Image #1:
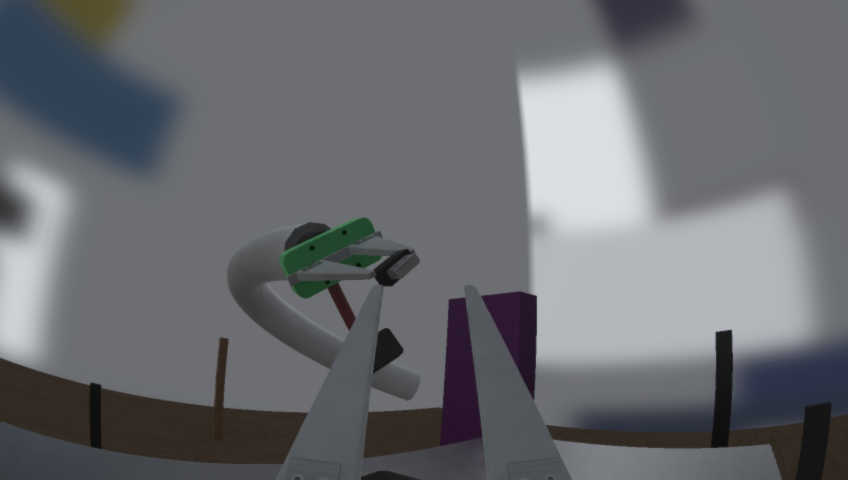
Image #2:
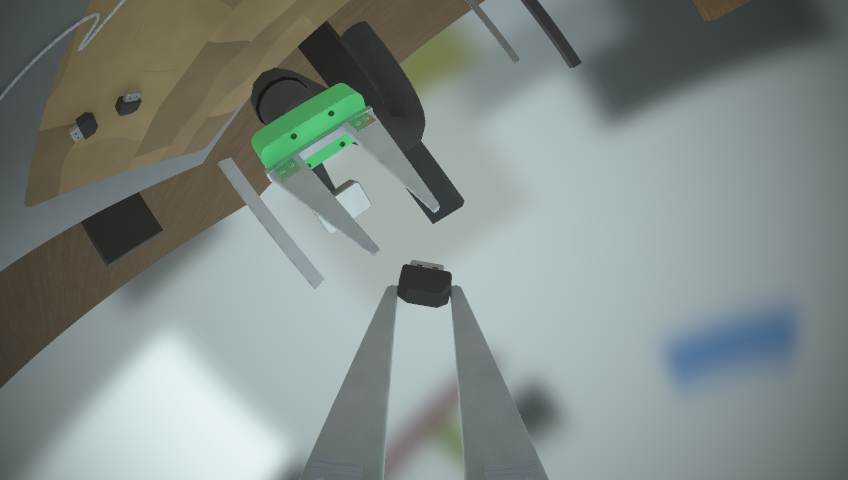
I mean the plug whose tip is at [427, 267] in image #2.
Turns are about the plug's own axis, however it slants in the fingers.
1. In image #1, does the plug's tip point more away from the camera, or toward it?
Toward
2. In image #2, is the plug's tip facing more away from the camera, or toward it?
Away
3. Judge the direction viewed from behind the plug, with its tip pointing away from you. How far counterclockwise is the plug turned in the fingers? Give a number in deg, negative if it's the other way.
-9
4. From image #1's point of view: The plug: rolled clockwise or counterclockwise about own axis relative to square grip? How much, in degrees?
Counterclockwise, 9°
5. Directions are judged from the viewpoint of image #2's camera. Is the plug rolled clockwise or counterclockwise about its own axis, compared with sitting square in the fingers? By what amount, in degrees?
Clockwise, 9°
